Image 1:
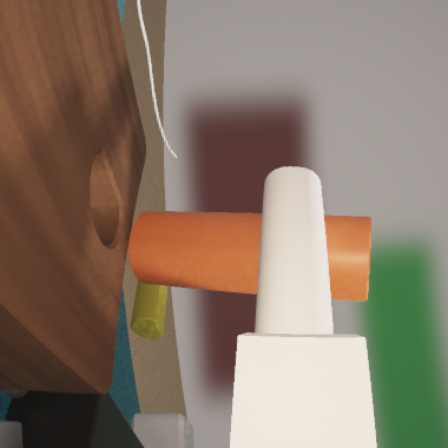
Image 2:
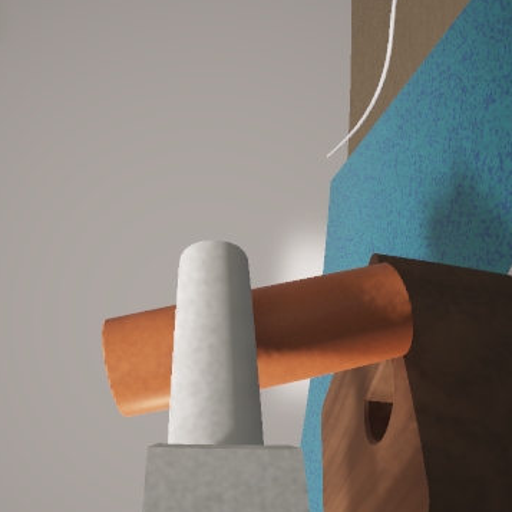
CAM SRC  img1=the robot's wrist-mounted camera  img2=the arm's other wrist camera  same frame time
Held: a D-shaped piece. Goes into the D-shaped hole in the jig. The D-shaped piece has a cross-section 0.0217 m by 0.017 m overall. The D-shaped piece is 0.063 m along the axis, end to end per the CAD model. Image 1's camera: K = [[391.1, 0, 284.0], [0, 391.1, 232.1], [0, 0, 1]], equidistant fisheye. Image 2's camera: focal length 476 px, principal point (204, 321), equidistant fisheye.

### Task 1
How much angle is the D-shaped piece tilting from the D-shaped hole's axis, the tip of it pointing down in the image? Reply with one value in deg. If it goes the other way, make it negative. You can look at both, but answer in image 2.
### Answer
-18.2
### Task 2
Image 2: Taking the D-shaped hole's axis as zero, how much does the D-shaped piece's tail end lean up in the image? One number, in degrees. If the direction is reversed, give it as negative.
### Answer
-18.2
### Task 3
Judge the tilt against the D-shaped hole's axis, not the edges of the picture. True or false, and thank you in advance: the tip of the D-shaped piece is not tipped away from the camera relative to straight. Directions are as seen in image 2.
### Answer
False
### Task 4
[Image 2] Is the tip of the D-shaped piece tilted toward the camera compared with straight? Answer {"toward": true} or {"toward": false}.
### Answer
{"toward": false}
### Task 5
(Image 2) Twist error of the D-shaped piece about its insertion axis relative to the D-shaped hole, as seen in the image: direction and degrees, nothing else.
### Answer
clockwise 4.1°
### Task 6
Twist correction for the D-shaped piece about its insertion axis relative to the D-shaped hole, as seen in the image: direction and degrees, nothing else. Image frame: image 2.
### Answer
counterclockwise 4.1°
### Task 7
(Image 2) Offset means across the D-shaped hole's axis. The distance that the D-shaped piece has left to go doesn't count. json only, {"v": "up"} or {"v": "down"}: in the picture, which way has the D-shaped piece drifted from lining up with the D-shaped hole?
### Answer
{"v": "up"}
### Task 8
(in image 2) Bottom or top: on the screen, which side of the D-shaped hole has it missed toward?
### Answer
top
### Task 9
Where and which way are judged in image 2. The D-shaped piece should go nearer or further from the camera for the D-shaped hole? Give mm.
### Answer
Further, 14.5 mm.
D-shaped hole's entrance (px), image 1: (108, 198)
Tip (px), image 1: (148, 246)
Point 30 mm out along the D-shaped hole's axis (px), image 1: (230, 189)
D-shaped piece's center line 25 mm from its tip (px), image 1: (226, 251)
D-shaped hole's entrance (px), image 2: (377, 398)
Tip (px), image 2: (392, 309)
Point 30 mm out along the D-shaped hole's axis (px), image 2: (264, 387)
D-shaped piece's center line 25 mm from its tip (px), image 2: (288, 331)
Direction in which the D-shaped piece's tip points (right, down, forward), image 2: [0.98, -0.20, 0.02]
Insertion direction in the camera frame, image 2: [0.99, 0.11, -0.07]
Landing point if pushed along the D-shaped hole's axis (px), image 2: (406, 310)
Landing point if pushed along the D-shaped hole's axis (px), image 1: (136, 247)
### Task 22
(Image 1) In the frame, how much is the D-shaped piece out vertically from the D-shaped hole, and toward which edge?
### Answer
13.5 mm, toward the bottom edge
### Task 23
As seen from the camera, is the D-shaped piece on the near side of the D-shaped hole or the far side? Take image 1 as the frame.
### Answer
far
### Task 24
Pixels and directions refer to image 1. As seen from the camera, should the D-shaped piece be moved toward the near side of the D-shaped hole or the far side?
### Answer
near
